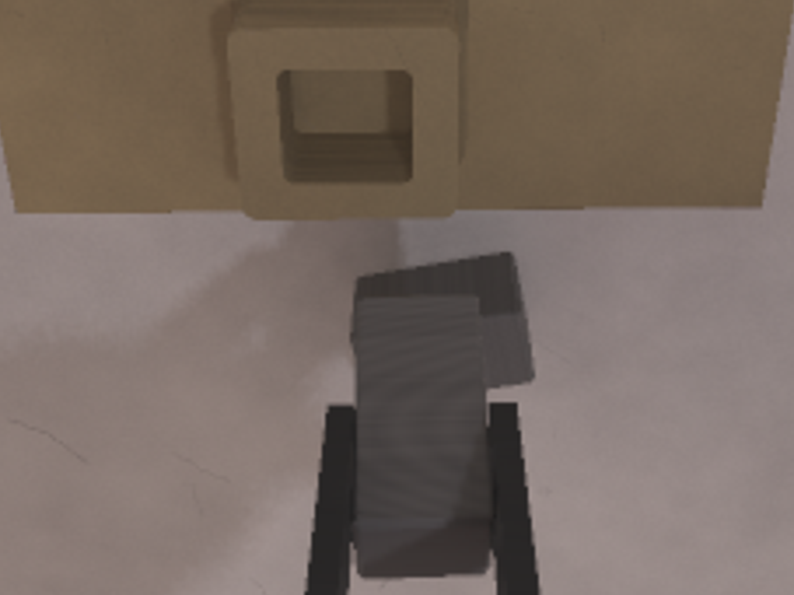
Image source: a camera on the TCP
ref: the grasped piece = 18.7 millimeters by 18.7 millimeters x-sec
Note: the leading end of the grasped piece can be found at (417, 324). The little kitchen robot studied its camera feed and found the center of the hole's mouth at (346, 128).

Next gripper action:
Tilt the grasped piece's tail end 2° to the left and 17° nearer to the camera, pivoting on its tip. Move the grasped piece 0.0125 m to the left and 0.0324 m nearer to the camera. Then guide it straight in.
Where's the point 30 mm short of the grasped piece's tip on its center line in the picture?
(423, 524)
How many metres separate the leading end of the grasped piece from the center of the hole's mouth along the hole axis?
0.0053 m
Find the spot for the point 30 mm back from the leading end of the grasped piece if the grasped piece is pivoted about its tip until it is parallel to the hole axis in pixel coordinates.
(417, 487)
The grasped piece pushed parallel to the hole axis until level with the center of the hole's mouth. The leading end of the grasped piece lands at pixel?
(417, 300)
